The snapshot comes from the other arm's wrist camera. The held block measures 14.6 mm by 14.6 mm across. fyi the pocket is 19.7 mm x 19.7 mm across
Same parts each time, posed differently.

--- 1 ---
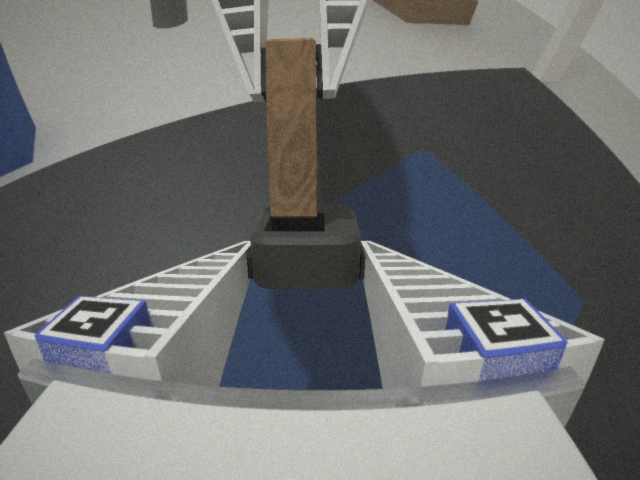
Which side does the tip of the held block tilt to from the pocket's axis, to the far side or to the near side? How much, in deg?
0°

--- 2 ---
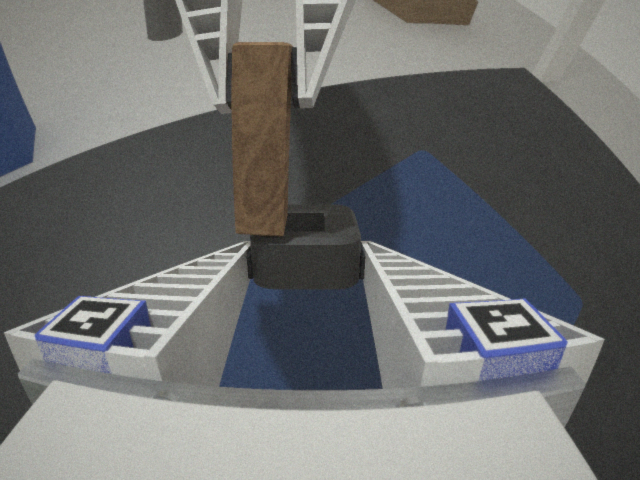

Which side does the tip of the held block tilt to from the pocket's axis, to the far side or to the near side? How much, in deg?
8° to the far side
